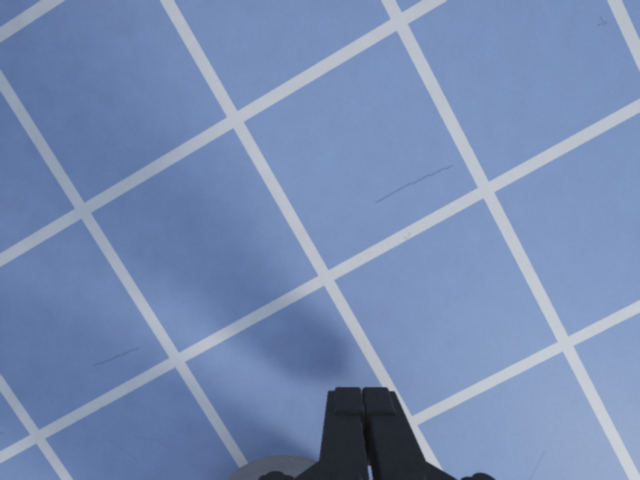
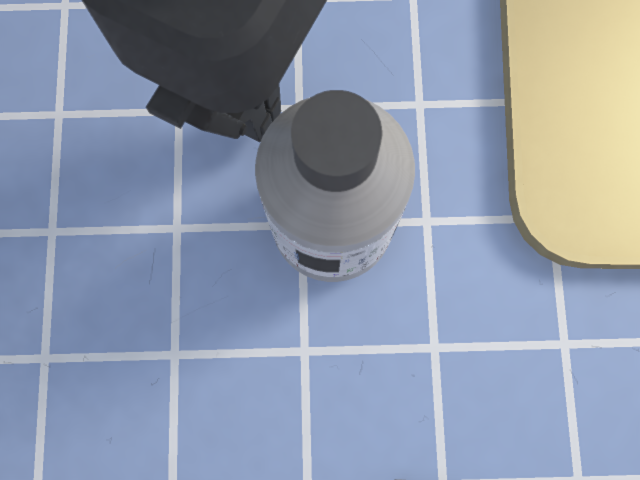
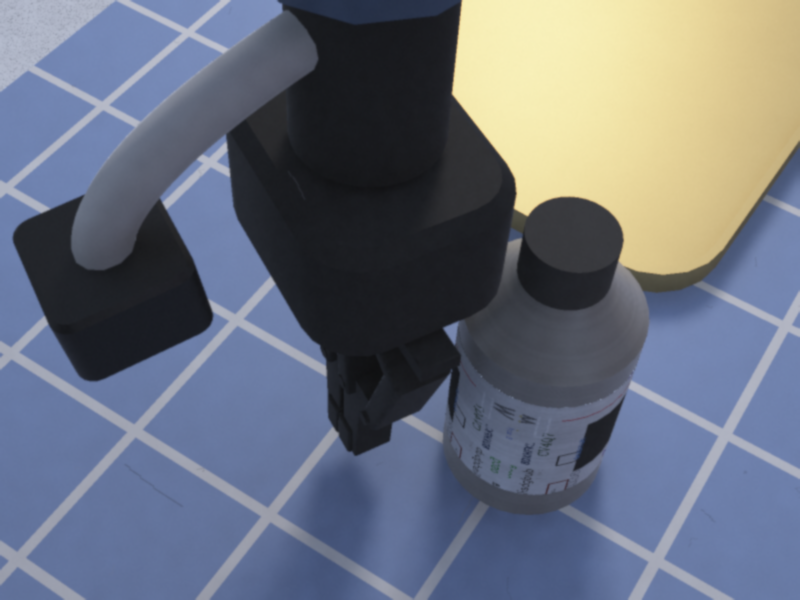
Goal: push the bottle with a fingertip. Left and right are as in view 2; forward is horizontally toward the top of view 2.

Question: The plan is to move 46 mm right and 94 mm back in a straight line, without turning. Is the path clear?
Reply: No.
